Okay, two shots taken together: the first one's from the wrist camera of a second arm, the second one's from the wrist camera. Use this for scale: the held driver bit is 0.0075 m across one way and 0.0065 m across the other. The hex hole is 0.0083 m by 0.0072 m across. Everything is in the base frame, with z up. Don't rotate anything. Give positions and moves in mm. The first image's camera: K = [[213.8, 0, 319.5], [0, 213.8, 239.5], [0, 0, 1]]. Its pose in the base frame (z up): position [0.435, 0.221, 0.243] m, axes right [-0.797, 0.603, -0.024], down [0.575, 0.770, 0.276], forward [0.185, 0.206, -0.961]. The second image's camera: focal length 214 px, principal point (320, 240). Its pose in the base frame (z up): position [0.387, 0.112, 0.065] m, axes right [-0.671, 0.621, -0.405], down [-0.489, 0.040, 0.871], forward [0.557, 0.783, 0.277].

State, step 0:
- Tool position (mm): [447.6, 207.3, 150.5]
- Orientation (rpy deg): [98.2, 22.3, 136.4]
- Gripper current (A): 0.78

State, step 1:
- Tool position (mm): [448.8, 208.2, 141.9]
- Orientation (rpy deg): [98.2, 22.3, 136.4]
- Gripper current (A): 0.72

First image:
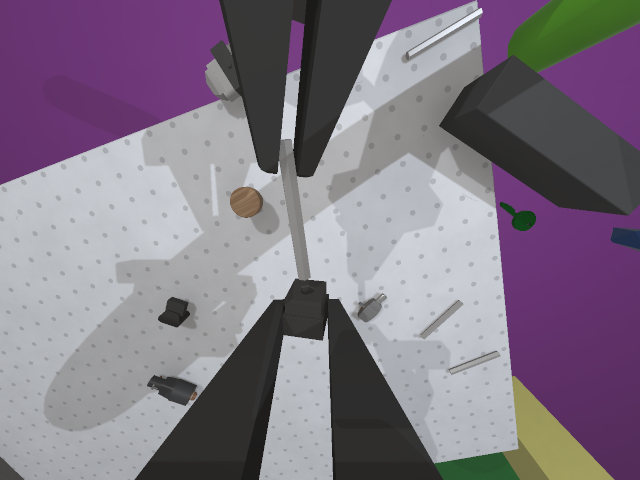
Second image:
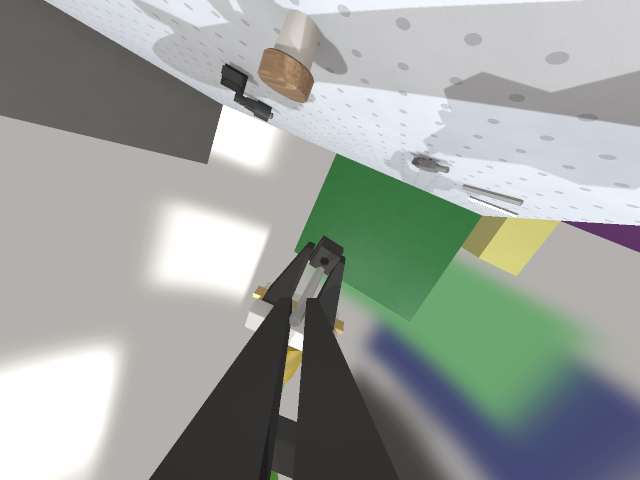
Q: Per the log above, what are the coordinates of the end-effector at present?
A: [448.8, 208.2, 141.9]
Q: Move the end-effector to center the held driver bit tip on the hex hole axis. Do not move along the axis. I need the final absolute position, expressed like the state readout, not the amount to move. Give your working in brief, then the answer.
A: Now at [448.8, 208.2, 141.9]
Move by [-0.9, 0.2, -4.1]
x: 448.8 - 0.9 = 447.9
y: 208.2 + 0.2 = 208.4
z: 141.9 - 4.1 = 137.8
=> [447.9, 208.4, 137.8]
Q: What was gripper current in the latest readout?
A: 0.72 A
